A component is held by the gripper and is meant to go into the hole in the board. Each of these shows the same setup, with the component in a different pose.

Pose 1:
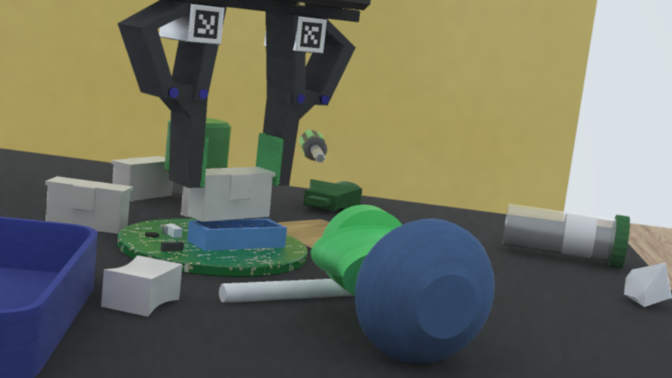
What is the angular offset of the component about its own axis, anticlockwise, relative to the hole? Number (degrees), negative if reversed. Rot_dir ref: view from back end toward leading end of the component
5
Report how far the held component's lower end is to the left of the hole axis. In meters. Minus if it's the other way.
0.0050
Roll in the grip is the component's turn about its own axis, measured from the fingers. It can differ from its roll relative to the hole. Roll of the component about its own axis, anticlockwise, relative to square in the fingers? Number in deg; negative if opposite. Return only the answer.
0
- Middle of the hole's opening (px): (238, 224)

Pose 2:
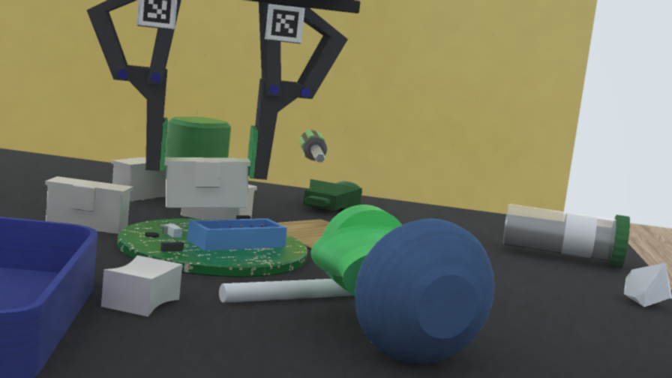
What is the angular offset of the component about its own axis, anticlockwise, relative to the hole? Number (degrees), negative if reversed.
-24
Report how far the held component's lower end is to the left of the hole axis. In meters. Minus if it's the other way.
0.0162
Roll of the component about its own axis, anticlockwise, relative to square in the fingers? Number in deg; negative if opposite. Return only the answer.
0
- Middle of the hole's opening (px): (238, 224)

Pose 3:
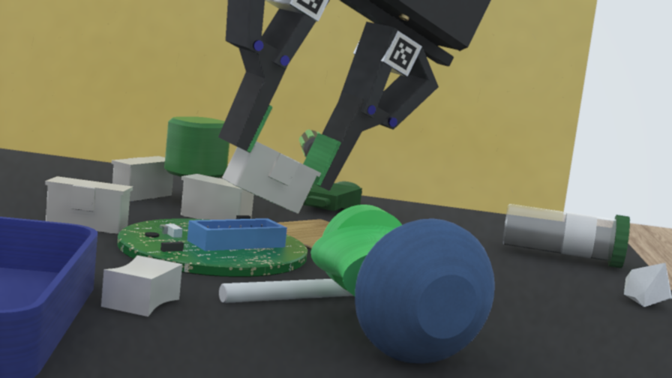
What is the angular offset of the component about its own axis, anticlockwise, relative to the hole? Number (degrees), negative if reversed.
-1
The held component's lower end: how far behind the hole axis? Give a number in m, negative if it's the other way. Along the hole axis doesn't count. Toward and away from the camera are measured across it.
-0.0133
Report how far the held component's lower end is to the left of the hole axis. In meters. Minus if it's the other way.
-0.0092
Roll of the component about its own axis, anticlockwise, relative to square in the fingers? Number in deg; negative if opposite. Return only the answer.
0
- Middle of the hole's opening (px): (238, 224)

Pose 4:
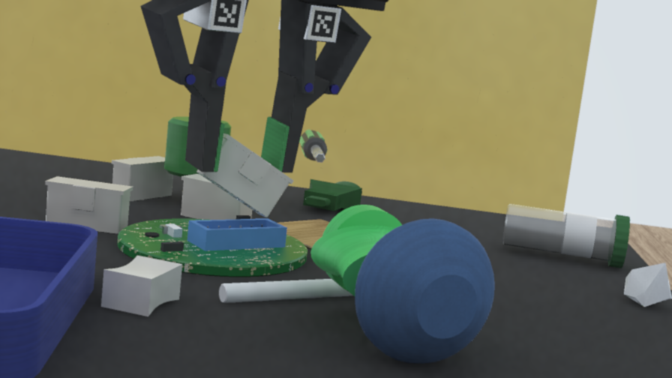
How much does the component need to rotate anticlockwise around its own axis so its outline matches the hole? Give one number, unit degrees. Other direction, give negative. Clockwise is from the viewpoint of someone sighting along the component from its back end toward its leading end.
14
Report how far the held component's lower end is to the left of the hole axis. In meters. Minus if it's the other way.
0.0046
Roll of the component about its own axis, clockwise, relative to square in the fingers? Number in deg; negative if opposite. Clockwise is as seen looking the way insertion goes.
15
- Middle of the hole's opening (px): (238, 224)

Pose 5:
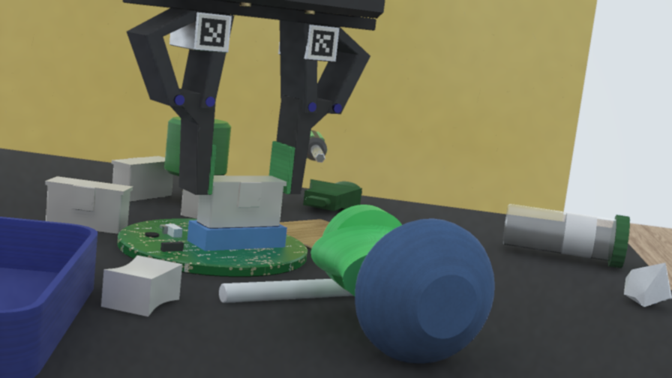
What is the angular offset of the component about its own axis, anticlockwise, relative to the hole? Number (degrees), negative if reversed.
0
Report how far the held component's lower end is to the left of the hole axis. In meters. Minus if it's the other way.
0.0000
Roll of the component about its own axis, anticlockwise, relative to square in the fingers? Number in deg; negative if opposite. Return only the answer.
0
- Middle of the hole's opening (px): (238, 224)

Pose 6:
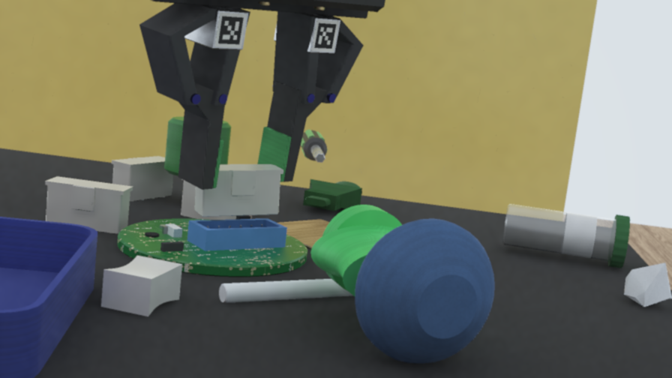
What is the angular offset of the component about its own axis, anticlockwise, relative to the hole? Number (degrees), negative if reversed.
-10
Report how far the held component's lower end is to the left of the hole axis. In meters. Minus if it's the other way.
0.0015
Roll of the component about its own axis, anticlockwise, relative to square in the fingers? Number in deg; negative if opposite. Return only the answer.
-22
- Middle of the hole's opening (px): (238, 224)

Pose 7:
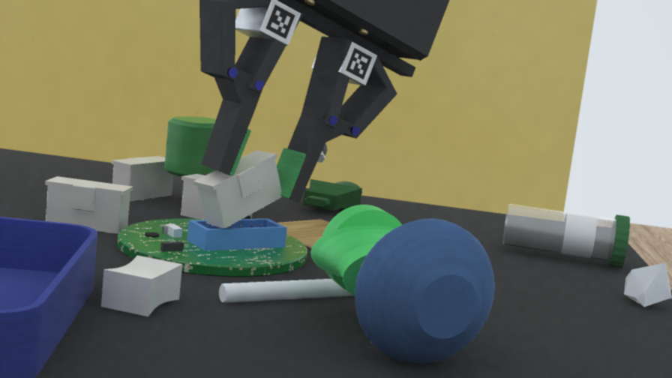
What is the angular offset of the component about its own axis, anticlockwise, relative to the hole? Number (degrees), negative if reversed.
12
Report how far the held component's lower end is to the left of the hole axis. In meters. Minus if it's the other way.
-0.0026
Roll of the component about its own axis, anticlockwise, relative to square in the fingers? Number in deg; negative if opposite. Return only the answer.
13
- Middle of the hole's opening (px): (238, 224)

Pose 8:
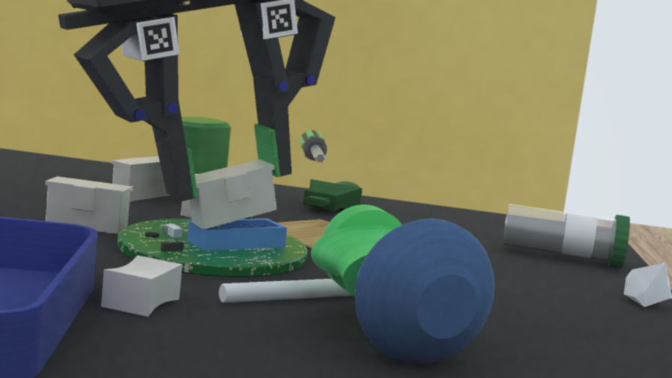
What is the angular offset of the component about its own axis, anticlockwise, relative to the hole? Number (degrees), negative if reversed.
-3
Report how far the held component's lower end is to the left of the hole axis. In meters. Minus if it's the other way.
0.0021
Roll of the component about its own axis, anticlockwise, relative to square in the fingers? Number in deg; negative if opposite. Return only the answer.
0
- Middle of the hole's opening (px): (238, 224)
